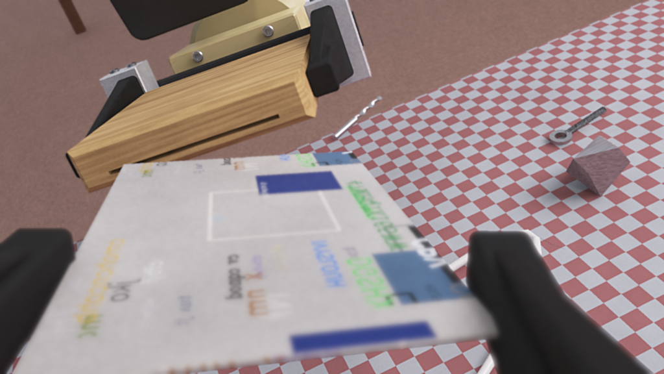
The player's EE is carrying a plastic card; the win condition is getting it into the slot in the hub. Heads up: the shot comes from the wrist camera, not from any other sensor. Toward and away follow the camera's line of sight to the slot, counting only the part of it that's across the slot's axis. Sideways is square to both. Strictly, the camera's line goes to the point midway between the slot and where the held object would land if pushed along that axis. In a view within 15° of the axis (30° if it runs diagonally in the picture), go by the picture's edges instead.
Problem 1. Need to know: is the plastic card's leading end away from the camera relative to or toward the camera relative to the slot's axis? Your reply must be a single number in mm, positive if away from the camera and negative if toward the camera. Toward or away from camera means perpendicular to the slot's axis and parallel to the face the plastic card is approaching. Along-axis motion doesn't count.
-16.4
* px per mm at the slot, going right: 3.5
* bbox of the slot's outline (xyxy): [111, 114, 276, 174]
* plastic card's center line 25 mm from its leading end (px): [246, 190]
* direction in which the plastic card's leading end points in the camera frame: [-0.18, -0.30, 0.94]
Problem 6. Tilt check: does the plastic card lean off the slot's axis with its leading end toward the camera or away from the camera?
away
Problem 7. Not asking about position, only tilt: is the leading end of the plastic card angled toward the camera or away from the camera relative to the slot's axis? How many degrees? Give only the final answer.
away, 9°
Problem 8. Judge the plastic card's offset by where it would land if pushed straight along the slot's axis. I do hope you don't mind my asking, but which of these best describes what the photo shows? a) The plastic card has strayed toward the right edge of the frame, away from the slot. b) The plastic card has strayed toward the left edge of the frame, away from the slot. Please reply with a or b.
a
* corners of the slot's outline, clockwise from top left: [111, 170], [274, 114], [276, 119], [113, 174]
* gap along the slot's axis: 32.2 mm
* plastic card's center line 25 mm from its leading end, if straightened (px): [222, 199]
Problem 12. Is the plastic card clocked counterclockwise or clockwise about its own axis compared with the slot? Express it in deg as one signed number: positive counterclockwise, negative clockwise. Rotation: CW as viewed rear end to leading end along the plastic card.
-19
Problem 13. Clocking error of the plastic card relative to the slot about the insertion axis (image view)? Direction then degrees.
CW 19 deg
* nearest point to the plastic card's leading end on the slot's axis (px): [162, 185]
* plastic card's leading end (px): [241, 159]
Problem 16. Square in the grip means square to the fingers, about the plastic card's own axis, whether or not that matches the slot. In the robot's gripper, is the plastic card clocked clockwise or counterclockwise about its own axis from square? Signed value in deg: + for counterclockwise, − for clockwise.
0
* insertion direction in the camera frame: [0.01, -0.36, 0.93]
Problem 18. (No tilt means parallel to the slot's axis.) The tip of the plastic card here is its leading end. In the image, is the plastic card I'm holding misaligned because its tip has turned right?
No
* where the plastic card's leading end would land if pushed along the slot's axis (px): [258, 123]
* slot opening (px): [192, 145]
